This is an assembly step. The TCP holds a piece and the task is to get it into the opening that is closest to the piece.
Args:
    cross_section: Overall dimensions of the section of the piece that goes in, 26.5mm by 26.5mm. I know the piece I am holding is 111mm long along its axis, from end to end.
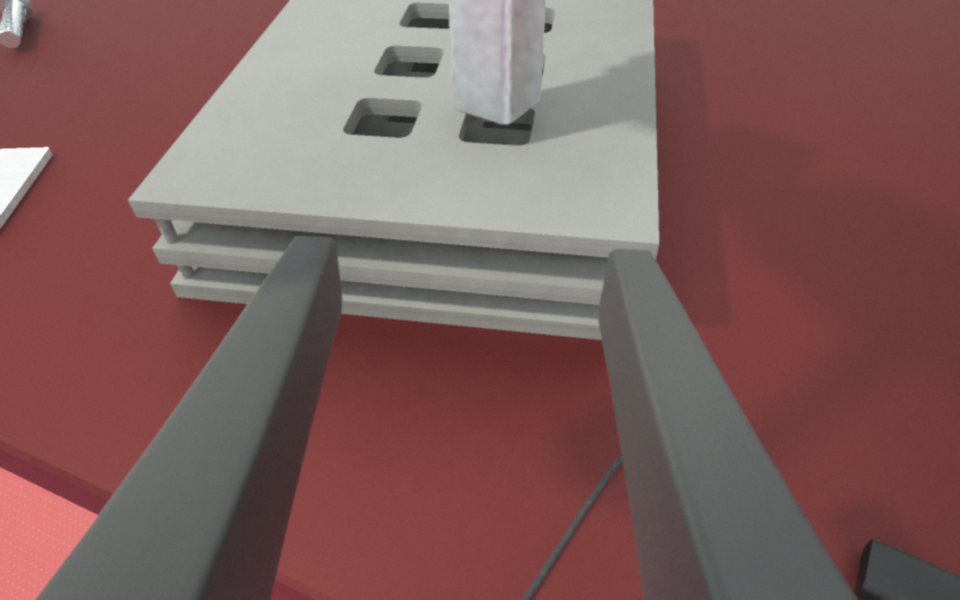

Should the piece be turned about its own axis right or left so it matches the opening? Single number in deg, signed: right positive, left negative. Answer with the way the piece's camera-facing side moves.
24.8

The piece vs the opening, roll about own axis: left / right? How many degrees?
24.8° left

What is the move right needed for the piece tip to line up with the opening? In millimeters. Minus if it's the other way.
0

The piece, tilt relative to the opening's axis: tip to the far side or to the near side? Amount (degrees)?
3.9° to the near side

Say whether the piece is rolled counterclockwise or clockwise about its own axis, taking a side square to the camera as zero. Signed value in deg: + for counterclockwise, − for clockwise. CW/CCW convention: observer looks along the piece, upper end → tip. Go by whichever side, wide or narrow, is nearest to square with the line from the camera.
-32.9

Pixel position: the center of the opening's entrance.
[497, 124]

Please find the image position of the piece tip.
[497, 105]

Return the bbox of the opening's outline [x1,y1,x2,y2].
[456, 103, 536, 146]

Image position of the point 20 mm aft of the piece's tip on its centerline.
[497, 54]

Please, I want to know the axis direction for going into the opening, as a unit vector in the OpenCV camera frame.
[0.03, 0.69, 0.73]

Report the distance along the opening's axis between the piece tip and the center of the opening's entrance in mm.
9 mm

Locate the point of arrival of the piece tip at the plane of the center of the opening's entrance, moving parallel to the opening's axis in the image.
[497, 124]

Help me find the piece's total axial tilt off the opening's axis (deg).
4.0
